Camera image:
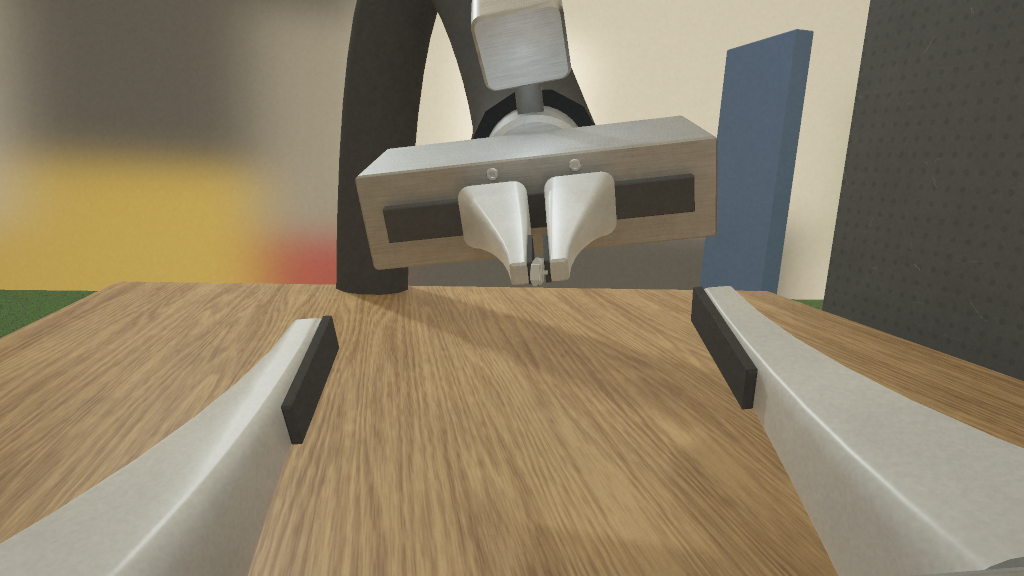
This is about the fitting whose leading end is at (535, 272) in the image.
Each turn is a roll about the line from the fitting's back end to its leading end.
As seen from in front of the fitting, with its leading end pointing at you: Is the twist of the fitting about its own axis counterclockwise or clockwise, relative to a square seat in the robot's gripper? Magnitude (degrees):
clockwise, 10 degrees
